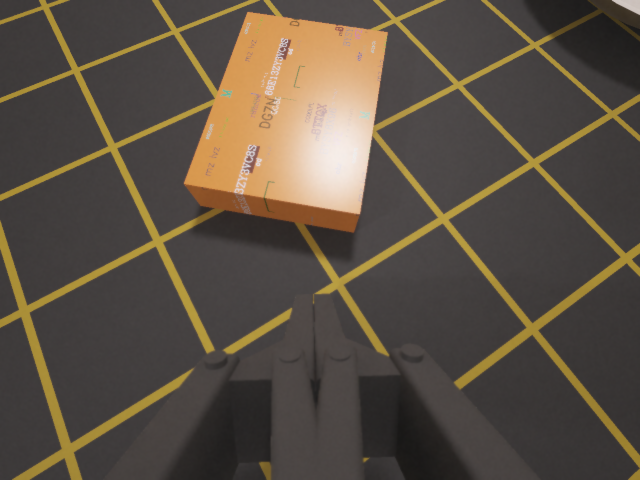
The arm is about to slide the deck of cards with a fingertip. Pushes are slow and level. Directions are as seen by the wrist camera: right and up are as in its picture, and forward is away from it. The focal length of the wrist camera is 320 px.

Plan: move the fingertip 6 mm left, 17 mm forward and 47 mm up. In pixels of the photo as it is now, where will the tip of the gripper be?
(297, 187)

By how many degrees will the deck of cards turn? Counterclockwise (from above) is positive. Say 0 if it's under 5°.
0

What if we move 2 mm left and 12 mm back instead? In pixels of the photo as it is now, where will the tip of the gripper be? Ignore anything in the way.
(307, 334)

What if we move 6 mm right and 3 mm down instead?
(331, 332)

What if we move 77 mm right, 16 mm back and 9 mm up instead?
(594, 304)
